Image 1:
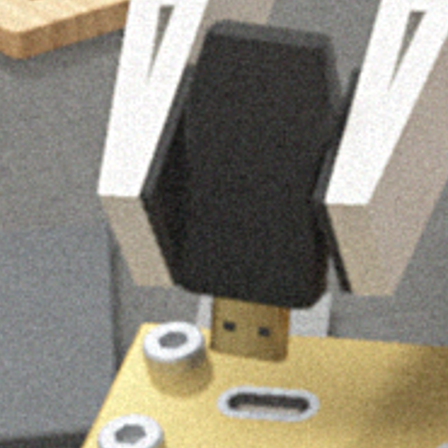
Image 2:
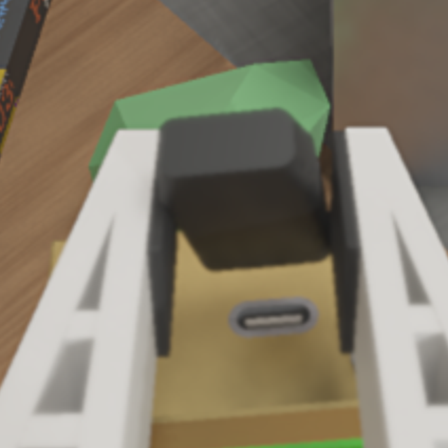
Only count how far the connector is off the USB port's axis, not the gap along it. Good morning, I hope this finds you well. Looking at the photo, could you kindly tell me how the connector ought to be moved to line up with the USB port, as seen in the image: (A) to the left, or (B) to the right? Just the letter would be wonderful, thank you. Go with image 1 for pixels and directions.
B
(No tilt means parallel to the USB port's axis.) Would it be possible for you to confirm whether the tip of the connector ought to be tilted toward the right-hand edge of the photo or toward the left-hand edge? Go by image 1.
It ought to be tilted toward the right-hand edge.
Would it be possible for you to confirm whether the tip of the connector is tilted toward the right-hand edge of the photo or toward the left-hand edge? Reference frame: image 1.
It is tilted toward the left-hand edge.
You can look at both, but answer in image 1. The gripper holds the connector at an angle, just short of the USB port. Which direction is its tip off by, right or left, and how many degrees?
Left, 10 degrees
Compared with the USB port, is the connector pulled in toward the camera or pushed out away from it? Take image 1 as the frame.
Pulled in
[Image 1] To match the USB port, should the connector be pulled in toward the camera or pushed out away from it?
Pushed out
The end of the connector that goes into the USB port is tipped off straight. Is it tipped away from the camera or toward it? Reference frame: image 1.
toward
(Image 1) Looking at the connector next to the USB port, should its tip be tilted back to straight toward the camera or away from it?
Its tip should be tilted back away from the camera.
